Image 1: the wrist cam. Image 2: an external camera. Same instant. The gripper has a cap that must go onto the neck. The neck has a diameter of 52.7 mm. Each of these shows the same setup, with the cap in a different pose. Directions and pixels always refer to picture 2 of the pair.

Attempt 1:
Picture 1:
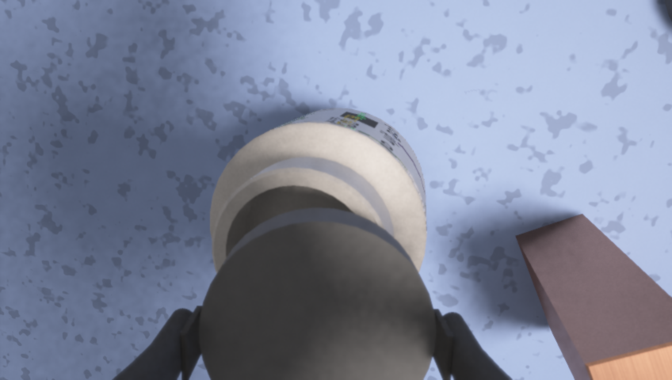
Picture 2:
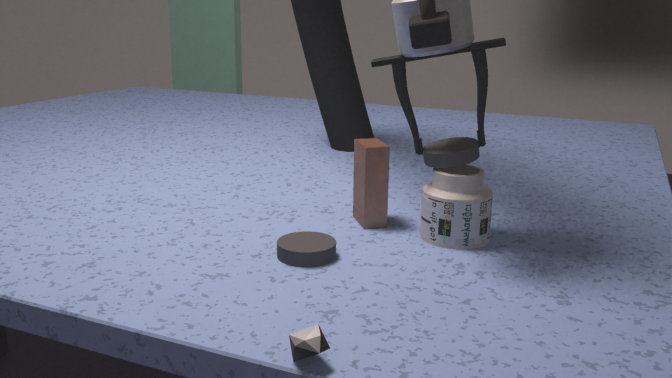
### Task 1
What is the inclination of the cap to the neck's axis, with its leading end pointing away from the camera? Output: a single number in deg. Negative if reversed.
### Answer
4
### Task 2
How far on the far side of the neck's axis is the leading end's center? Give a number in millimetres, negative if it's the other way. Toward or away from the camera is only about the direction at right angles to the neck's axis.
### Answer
11
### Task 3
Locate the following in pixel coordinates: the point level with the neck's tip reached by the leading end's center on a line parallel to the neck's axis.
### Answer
x=451, y=166
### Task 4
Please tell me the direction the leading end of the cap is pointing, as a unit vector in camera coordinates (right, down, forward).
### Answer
[0.19, 0.93, 0.31]
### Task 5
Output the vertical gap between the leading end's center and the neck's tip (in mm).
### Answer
8 mm

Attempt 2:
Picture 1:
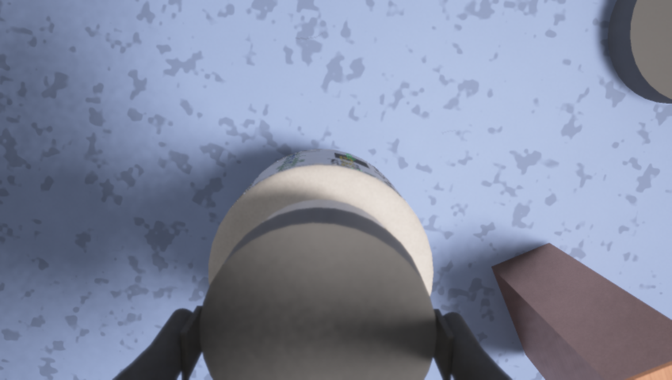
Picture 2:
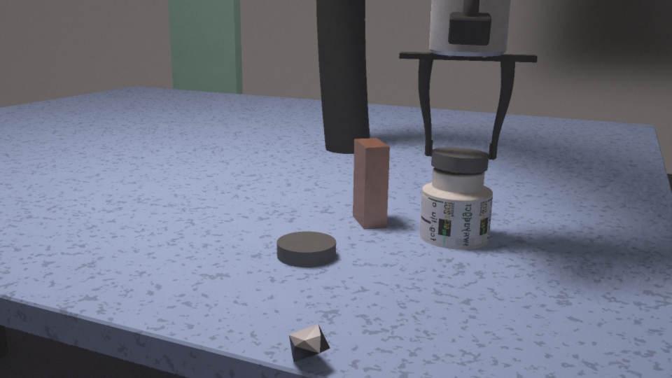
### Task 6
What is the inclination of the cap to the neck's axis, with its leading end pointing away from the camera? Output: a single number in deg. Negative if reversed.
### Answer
-2
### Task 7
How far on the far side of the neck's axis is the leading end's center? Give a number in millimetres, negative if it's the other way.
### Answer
0
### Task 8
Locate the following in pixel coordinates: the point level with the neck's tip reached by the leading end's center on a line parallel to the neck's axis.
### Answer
x=458, y=169
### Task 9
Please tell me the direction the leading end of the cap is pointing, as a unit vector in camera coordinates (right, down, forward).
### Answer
[-0.05, 0.97, 0.25]
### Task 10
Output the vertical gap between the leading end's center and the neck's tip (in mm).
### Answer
3 mm

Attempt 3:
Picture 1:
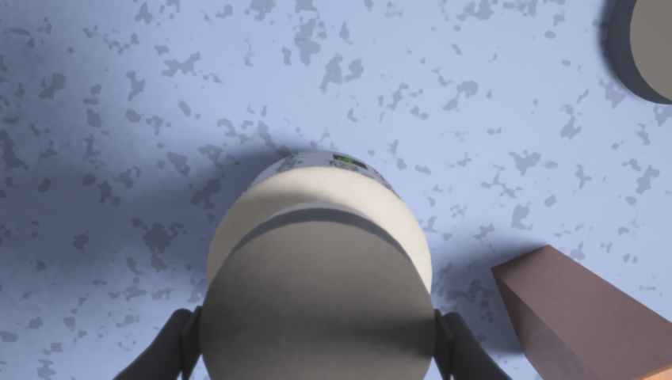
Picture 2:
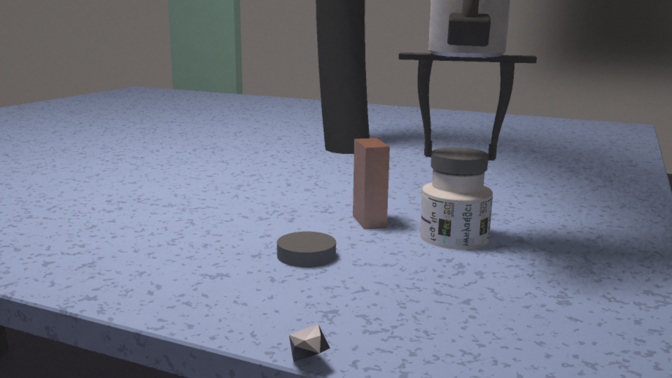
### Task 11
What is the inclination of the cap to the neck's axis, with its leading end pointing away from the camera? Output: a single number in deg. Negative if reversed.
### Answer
0
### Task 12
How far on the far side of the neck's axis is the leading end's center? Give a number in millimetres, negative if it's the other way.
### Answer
0
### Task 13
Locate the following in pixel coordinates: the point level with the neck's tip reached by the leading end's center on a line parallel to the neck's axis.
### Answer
x=458, y=169
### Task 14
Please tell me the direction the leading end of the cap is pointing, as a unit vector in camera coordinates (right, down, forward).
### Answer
[-0.01, 0.96, 0.28]
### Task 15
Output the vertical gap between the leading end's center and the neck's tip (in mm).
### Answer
2 mm

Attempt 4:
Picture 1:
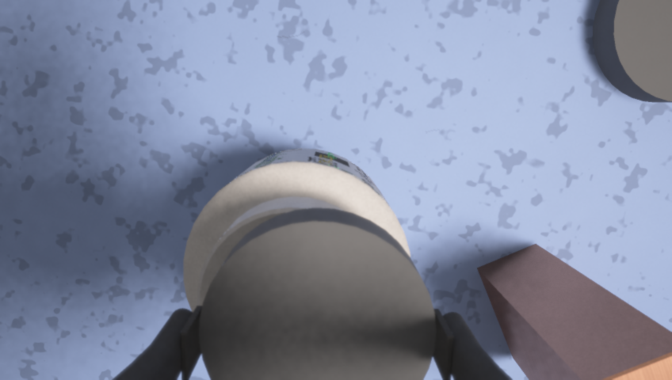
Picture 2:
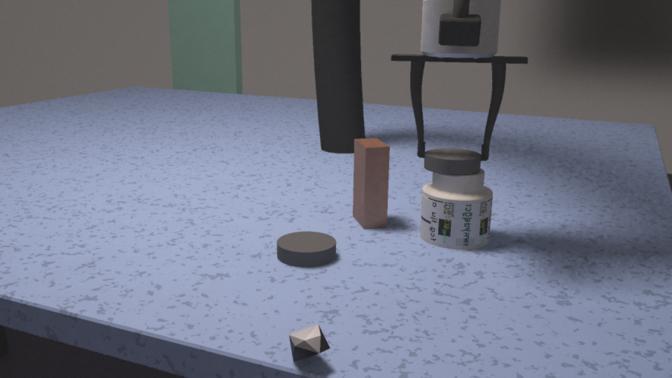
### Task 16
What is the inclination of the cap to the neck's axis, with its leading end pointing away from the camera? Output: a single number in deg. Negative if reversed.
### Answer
-1
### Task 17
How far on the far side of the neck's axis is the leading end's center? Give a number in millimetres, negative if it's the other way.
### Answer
2
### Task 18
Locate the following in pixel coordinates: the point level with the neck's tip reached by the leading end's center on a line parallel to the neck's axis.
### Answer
x=451, y=168
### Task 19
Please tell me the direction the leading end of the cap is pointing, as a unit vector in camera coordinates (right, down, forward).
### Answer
[-0.01, 0.97, 0.26]
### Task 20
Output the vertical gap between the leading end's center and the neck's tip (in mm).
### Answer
1 mm

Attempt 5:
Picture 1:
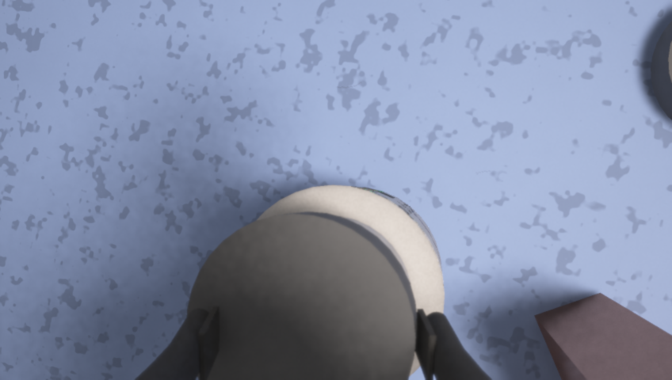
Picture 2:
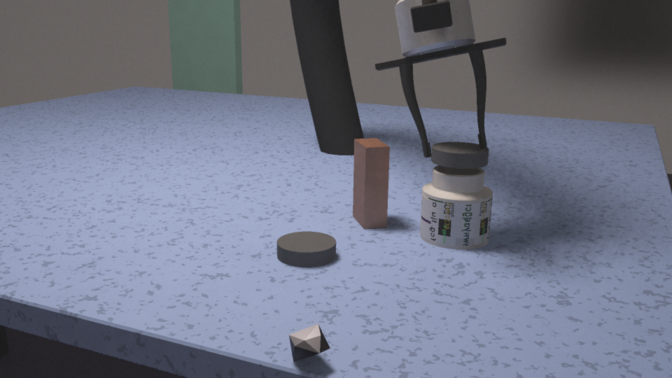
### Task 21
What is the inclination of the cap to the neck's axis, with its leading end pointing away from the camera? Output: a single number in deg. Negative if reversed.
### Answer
0
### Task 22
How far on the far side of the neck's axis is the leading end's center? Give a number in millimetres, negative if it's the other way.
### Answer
0
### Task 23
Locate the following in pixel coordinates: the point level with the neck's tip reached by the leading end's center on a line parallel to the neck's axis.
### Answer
x=458, y=169
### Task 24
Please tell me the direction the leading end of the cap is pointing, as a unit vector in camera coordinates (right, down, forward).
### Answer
[-0.01, 0.96, 0.28]
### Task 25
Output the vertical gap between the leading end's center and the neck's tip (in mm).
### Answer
8 mm

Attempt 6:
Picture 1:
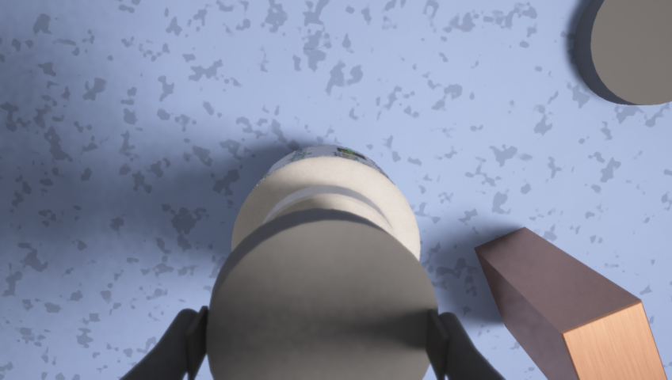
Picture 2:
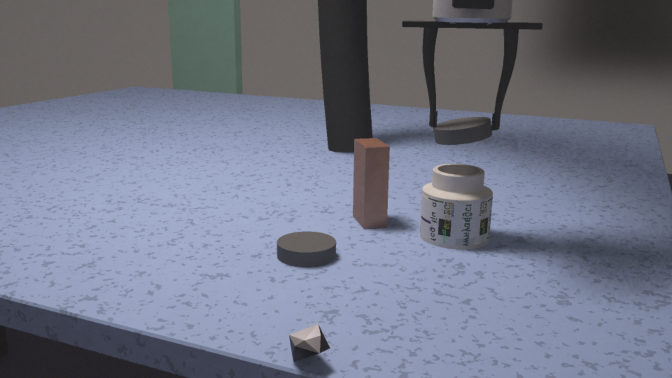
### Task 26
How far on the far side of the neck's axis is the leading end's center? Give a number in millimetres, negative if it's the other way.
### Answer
0
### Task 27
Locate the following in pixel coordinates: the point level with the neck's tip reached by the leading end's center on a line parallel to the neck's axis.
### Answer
x=461, y=169
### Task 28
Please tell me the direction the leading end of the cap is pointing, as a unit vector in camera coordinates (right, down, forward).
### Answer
[0.17, 0.95, 0.26]
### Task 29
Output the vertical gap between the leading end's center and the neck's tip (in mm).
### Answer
33 mm
